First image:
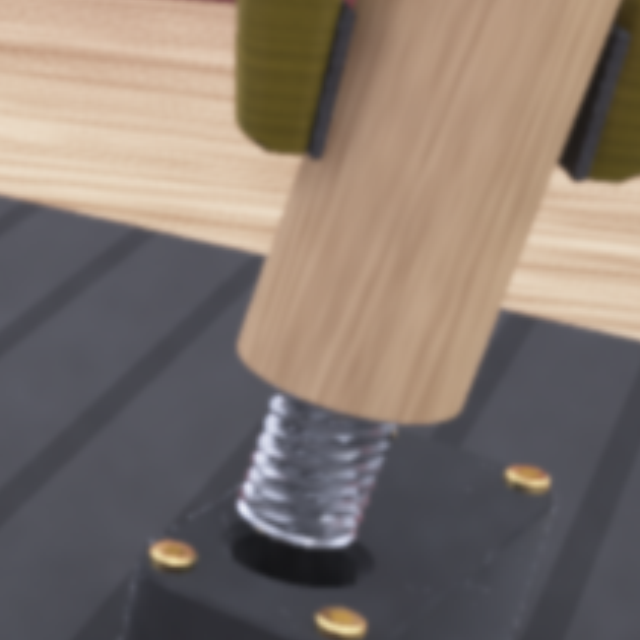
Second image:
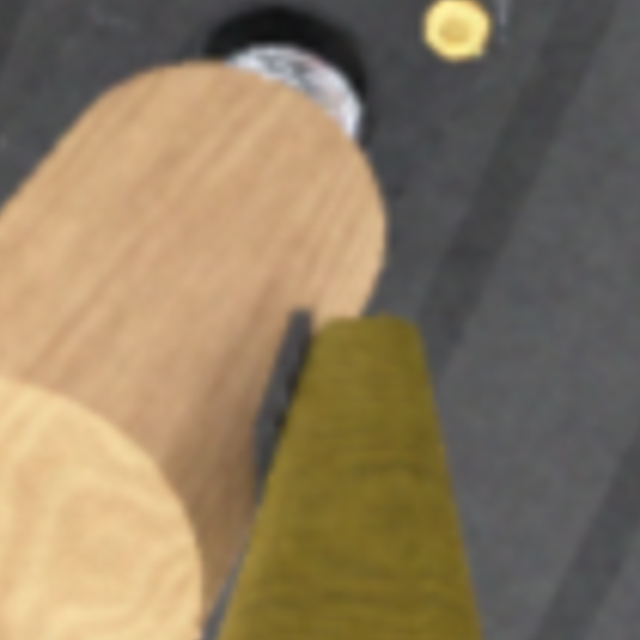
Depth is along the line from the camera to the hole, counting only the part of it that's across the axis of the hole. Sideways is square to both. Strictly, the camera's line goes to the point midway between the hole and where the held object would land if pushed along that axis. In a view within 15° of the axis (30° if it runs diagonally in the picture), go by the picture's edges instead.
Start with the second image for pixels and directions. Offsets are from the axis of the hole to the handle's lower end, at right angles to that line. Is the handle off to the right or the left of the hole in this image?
The right
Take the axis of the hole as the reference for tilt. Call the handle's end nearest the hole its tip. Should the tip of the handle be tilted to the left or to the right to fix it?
The tip should be tilted to the left.
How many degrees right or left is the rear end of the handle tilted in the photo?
5° left.
